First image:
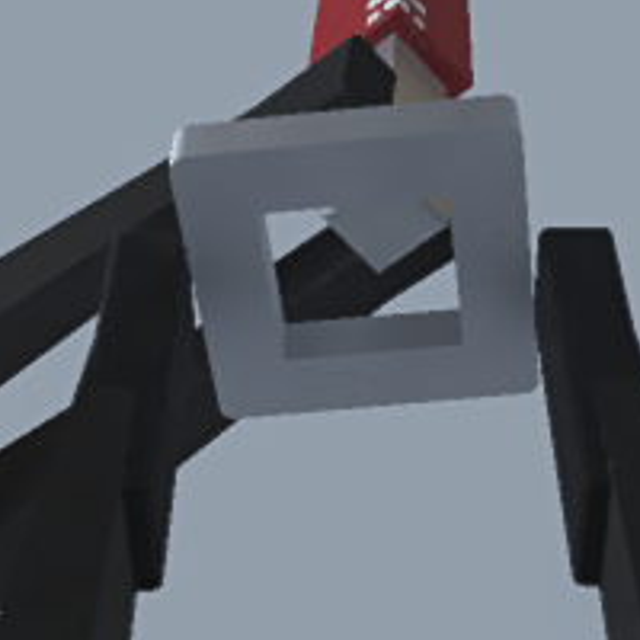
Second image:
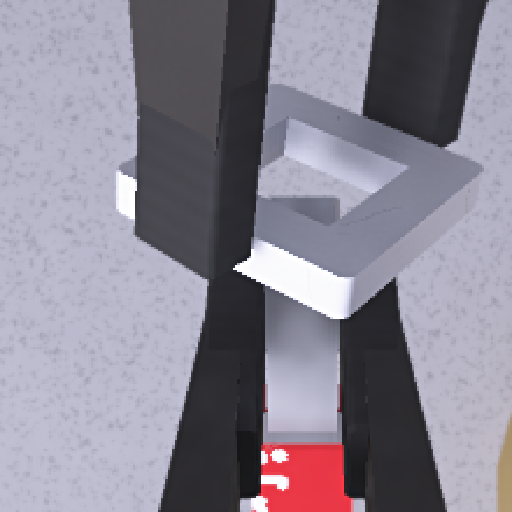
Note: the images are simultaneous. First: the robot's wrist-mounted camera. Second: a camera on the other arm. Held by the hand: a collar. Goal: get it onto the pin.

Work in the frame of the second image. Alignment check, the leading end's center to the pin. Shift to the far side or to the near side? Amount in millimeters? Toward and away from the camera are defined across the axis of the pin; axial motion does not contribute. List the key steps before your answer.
The second image: leading end at (302,207), pin at (302,212)
The first image: leading end at (362,246), pin at (383,220)
Let g be the gap along the axis, d the offset away from the second image's camera, and s the offset to the right in the second image
s ≈ -0.1 mm
In the second image it looks 0.6 mm out along the axis: 0.86 g + 0.51 d = 0.6
In the first image it looks 2.5 mm out along the axis: 0.51 g - 0.58 d + 0.64 s = 2.5
Solving: g = 2.2 mm, d = -2.5 mm
Answer: 2.5 mm to the far side
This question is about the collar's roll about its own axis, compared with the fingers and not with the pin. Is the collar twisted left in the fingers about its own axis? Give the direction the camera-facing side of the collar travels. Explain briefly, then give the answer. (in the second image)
Across its leading end, its midline runs from (197,160) to (417,259)
Square in the fingers, that would run from (206,155) to (409,265)
So it's rolled about 6° right
Answer: No
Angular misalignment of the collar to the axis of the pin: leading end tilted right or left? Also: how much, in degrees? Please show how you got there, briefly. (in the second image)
Leading end at (302,207)
10 mm back along its center line: (311,131)
If it were straight, that would be at (302,130)
The difference has a component of 9.3 px right
At about 9.0 px/mm, that's 9.3 / 9.0 = 1.0 mm
Its rear end leans asin(1.0 / 10) = 6° that way, so its leading end points left
Answer: 6° left
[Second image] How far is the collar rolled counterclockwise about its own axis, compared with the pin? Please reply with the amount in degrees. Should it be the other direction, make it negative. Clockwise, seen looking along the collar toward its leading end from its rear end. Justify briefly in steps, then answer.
Across its leading end, its midline runs from (197,160) to (417,259)
Matched to the pin, that would run from (168,195) to (433,219)
So it's rolled about 34° clockwise
Answer: -34
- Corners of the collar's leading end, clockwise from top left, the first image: (171,125), (516,90), (534,355), (226,383)
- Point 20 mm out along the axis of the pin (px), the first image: (377,341)
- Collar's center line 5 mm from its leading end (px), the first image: (362,279)
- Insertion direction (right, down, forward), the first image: [0.04, -0.47, 0.88]
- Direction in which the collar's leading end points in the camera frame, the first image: [0.00, -0.56, 0.83]
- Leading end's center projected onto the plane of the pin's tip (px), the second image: (302,223)
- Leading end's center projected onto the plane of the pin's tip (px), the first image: (363,234)
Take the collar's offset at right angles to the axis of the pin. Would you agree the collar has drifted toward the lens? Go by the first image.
No
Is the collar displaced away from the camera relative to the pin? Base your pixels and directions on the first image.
Yes
